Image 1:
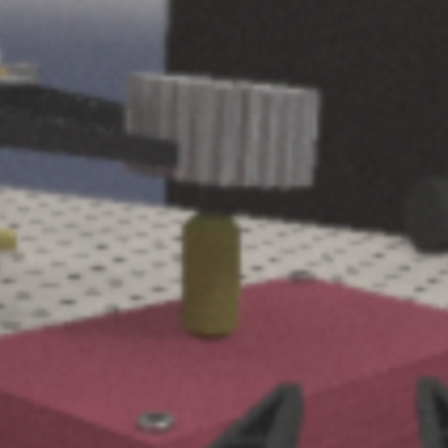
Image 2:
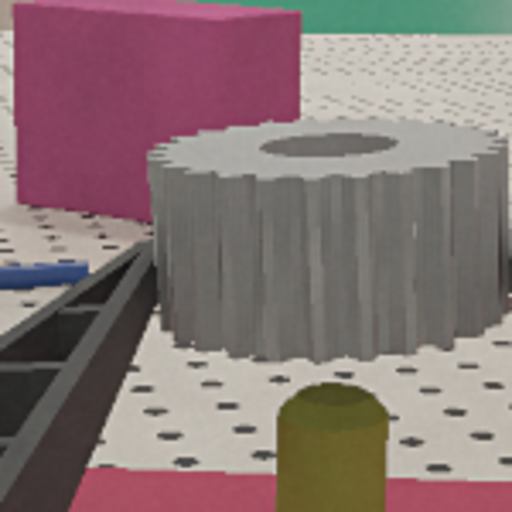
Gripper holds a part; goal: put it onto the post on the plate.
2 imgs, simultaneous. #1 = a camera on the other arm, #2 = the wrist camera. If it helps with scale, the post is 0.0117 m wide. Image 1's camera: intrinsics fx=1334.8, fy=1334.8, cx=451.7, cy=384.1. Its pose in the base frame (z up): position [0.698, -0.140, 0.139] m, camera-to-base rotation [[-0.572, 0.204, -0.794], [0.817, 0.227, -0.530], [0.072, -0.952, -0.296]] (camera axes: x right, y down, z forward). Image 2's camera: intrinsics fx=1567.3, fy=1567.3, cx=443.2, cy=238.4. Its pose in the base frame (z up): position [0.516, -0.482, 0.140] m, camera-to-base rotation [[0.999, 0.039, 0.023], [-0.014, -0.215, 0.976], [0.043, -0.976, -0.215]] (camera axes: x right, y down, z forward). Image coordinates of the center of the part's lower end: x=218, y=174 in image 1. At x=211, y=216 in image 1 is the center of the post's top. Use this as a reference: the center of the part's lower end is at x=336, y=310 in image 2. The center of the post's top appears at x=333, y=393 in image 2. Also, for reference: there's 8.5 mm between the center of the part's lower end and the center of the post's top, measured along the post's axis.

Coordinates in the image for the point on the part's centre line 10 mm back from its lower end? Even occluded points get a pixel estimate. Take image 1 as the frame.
x=221, y=122

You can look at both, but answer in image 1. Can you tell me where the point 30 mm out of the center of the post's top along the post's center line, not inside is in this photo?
x=214, y=60

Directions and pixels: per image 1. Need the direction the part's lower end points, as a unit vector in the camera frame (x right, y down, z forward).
[-0.10, 0.97, 0.23]

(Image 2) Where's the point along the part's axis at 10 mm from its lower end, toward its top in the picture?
x=332, y=216

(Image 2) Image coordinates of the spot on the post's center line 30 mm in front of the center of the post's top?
x=342, y=107

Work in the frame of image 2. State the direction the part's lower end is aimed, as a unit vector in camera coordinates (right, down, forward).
[0.03, 0.97, 0.23]

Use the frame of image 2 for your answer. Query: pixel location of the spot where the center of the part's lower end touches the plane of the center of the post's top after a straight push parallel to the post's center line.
x=334, y=389

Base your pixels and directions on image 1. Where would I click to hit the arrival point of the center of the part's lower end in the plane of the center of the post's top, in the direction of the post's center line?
x=217, y=218

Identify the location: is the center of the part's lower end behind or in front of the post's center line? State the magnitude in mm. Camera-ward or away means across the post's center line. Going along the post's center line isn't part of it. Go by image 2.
behind, 1.6 mm

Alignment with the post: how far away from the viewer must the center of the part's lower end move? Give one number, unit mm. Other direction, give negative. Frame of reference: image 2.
-1.6

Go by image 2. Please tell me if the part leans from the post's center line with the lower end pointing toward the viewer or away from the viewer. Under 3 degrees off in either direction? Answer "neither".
neither

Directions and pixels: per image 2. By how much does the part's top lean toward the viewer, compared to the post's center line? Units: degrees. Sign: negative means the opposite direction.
+0.5

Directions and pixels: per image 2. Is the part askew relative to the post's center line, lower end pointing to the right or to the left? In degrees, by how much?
right, 4.0 degrees

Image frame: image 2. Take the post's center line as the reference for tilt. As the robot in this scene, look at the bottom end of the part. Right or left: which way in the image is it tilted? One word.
right

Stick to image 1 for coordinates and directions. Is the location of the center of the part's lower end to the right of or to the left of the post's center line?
right

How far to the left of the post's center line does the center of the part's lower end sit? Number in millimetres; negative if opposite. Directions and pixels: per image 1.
-1.2

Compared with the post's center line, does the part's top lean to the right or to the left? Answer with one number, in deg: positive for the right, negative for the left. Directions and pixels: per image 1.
+2.3

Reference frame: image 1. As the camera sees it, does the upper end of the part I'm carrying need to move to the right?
No
